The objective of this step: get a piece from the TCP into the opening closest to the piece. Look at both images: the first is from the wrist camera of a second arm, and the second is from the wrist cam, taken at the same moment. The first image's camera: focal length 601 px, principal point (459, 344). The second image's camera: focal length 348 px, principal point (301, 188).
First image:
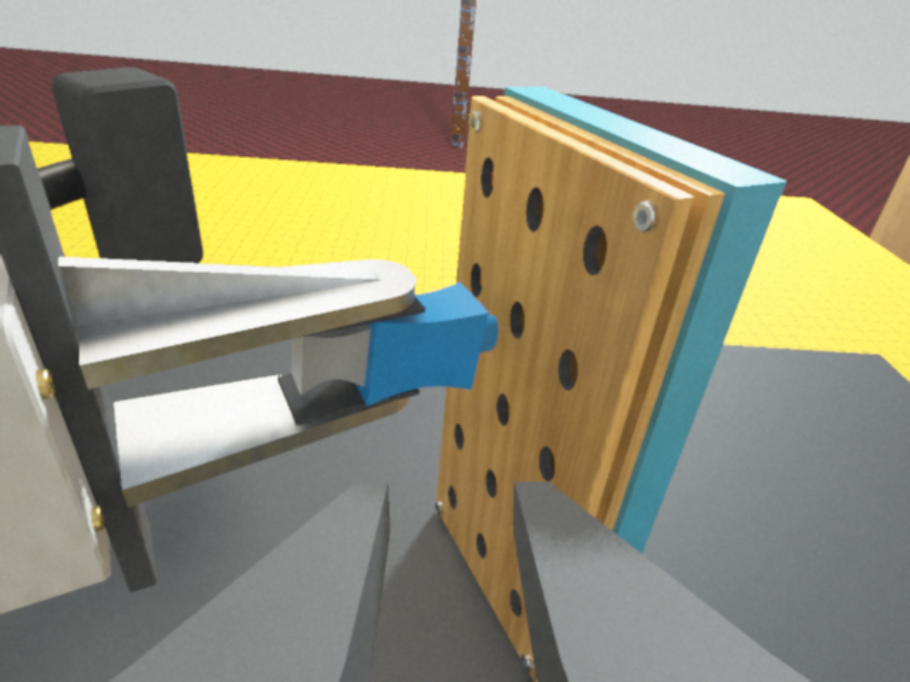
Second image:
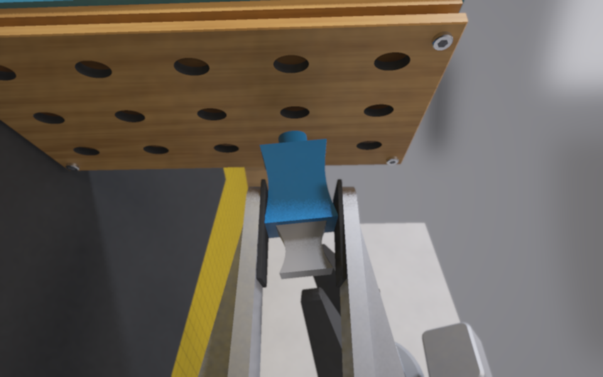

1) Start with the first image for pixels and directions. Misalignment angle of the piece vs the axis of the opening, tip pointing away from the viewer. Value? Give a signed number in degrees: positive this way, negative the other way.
3

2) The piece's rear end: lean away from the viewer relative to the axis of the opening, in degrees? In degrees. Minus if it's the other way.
-3

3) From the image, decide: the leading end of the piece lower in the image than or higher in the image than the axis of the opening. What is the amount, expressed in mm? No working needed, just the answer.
Lower, 2.1 mm

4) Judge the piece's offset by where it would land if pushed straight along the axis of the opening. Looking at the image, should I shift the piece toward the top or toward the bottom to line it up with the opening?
Shift it toward the top of the image.

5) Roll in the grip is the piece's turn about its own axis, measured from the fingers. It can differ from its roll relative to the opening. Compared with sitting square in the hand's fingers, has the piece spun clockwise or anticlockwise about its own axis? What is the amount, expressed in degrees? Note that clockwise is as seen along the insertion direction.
Anticlockwise, 1 deg

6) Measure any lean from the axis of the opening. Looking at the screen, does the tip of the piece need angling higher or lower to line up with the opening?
Higher

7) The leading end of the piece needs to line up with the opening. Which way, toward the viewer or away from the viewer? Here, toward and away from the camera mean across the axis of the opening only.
Away
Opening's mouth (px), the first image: (517, 320)
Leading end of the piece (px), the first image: (491, 333)
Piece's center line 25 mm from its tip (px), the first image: (404, 342)
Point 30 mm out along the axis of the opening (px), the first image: (415, 339)
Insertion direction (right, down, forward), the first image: [0.90, -0.18, 0.40]
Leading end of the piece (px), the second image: (292, 135)
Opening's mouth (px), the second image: (294, 112)
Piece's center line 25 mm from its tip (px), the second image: (298, 196)
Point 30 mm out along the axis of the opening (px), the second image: (294, 183)
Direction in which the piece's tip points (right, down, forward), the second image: [-0.10, -0.90, 0.42]
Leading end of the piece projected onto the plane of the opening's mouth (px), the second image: (292, 116)
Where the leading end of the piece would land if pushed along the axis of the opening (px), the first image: (520, 327)

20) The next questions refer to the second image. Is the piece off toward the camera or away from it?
away

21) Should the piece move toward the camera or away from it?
toward

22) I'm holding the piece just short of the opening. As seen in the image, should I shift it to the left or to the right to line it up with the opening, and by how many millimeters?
To the right, 0.9 mm

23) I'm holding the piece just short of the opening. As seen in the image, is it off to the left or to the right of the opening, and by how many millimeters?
To the left, 0.9 mm
